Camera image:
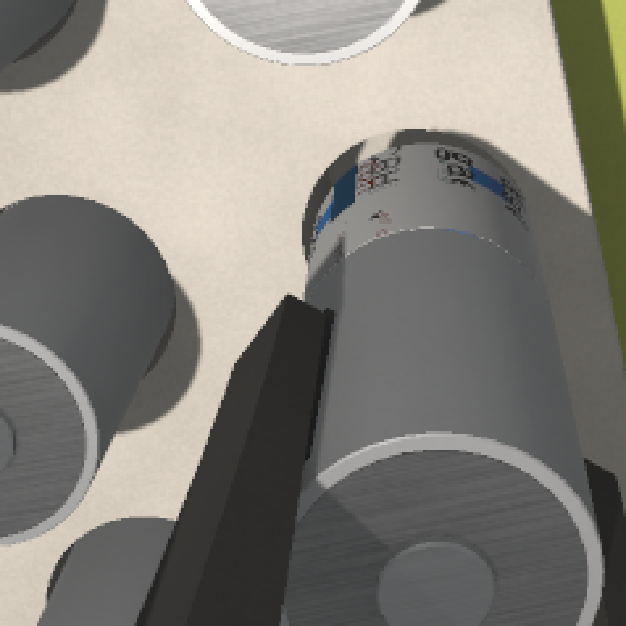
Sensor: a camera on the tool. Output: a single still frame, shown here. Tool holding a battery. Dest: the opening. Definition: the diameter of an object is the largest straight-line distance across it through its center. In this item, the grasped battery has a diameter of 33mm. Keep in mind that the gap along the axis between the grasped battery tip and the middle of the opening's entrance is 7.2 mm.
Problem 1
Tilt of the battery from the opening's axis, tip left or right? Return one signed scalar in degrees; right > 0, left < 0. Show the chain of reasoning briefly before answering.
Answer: Tip at (423, 245)
50 mm back along its center line: (432, 498)
If it were straight, that would be at (397, 480)
The difference has a component of 37.2 px right
At about 9.45 px/mm, that's 37.2 / 9.45 = 3.9 mm
Its back end leans asin(3.9 / 50) = 4° that way, so its tip points left
Answer: -4
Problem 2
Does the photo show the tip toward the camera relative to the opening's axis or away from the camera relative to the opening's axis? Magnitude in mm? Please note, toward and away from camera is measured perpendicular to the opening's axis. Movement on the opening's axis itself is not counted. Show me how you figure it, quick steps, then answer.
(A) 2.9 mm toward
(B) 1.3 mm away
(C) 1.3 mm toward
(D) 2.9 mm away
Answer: Tip at (423, 245), opening at (417, 238)
Gap along the axis ≈ 7.2 mm
Pushed straight in, it lands at (426, 221)
Its miss has a component of 17.4 px toward the camera
Scale that way ≈ 6.02 px/mm
Offset = 17.4 / 6.02 = 2.9 mm
Answer: A
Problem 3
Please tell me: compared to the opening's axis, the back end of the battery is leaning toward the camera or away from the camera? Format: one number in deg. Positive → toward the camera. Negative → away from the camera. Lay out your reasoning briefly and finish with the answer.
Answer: If it were straight, the battery would be seen about 28° from end-on
It's seen about 31° from end-on
Its back end leans 31 - 28 = 3° away from the camera, so its tip points toward the camera
Answer: -3
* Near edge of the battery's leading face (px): (436, 142)
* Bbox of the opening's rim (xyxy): [302, 129, 532, 343]
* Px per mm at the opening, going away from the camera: 6.0
